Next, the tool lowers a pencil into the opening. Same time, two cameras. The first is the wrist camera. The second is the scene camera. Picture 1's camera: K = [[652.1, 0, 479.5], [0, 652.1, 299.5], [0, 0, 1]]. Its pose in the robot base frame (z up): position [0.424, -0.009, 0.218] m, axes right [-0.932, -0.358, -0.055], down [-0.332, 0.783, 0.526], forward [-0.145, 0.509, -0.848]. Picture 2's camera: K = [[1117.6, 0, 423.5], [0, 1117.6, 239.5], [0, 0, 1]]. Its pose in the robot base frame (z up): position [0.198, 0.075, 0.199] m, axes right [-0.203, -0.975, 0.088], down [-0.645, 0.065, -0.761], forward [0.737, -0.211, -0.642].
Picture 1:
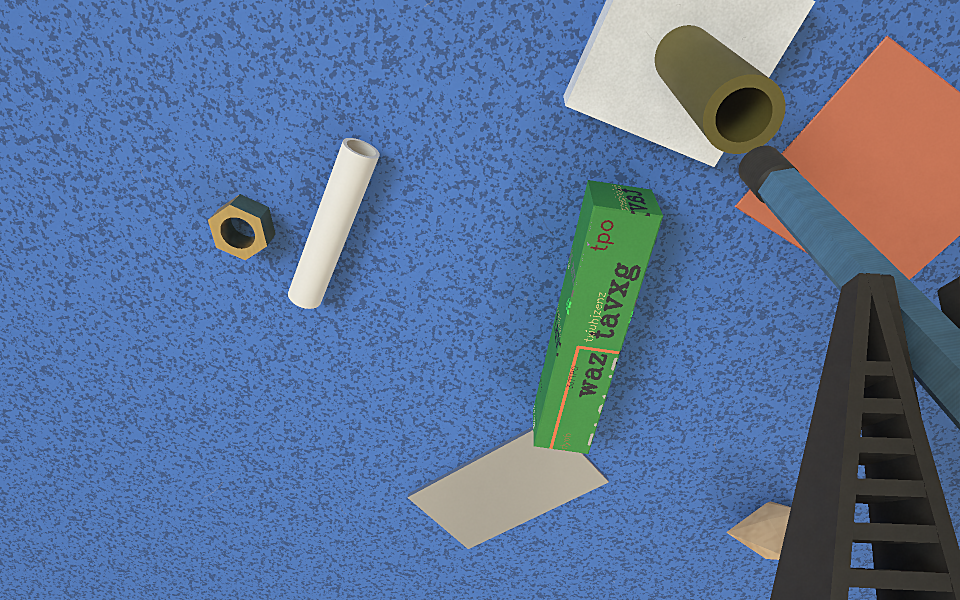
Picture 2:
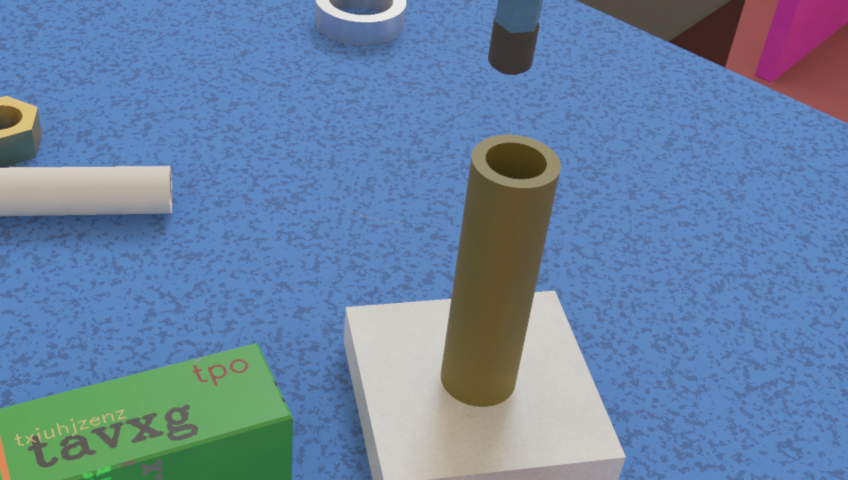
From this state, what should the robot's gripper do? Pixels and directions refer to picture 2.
Swing the pencil's back end 9 degrees away from the camera, pivoting on its leading end. Move the pencil 4.2 mm right. Then guide it straight in.
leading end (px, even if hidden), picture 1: (757, 163)
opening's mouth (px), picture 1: (743, 115)
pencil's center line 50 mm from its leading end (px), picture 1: (912, 328)
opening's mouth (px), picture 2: (516, 160)
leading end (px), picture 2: (509, 64)
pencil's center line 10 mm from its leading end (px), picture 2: (517, 19)
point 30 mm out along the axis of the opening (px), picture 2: (540, 22)
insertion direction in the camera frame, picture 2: [-0.09, 0.76, 0.64]
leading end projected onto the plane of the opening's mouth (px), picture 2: (494, 157)
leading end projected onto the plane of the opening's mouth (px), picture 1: (728, 130)
